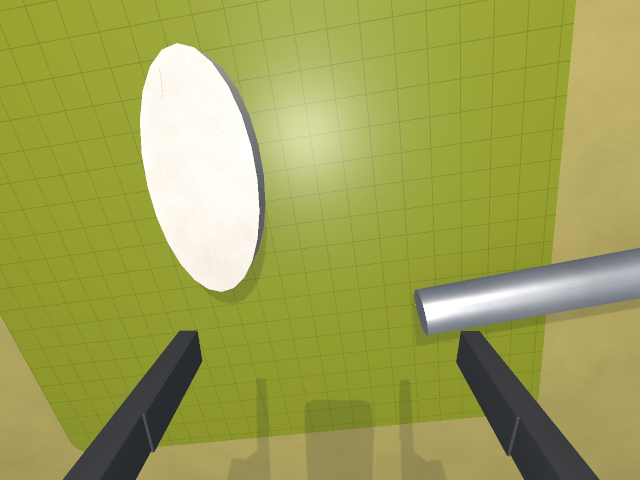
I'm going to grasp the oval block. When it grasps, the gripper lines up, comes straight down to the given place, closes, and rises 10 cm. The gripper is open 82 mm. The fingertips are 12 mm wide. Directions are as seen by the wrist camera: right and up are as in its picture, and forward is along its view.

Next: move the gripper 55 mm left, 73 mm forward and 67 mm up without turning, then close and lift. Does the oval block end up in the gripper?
Yes
